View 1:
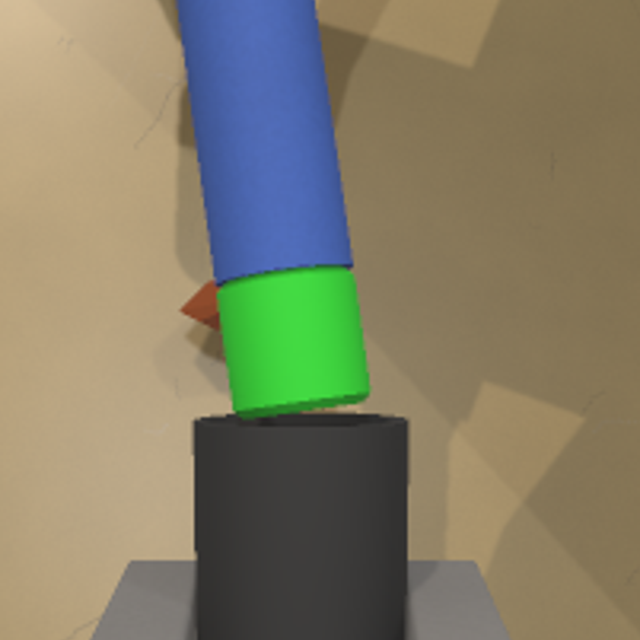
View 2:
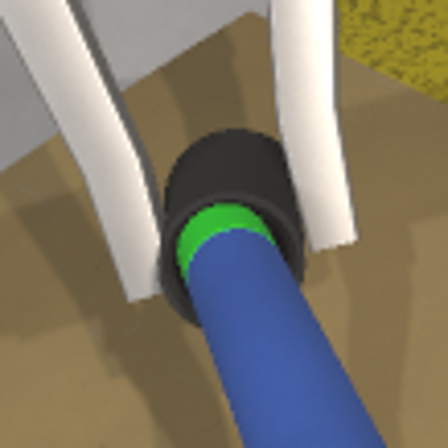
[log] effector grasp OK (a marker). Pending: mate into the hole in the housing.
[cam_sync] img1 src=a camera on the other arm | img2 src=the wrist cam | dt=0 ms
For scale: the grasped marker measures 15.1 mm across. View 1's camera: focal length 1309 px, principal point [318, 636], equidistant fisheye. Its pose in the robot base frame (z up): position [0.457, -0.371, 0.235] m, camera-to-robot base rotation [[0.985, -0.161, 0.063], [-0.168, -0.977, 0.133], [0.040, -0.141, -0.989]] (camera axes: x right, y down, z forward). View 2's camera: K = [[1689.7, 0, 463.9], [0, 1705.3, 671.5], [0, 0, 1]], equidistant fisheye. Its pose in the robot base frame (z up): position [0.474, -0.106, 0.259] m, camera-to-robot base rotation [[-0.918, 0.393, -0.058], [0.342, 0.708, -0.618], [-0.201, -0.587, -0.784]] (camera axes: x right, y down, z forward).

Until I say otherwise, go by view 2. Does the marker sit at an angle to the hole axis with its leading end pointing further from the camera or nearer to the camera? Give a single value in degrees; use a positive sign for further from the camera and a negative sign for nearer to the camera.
-1.0

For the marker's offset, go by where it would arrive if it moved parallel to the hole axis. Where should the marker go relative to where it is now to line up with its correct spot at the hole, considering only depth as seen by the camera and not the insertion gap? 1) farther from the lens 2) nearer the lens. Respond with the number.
1

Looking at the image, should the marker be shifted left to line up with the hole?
No

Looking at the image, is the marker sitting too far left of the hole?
Yes
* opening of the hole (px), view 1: [300, 419]
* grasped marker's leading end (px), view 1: [303, 411]
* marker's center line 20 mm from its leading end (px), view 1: [277, 230]
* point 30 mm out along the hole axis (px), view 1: [300, 150]
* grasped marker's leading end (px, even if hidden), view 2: [223, 248]
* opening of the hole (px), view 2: [231, 264]
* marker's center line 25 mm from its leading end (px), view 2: [245, 296]
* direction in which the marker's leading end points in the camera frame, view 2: [-0.26, -0.50, 0.82]
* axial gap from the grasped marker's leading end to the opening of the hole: 1.2 mm
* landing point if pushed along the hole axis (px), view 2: [224, 246]
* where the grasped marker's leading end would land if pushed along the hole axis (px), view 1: [303, 421]

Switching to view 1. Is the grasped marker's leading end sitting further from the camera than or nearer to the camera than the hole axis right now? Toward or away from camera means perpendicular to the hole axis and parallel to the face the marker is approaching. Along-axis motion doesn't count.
nearer

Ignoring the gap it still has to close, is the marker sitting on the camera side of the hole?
Yes

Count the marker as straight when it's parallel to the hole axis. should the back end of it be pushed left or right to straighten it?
right

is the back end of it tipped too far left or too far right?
left
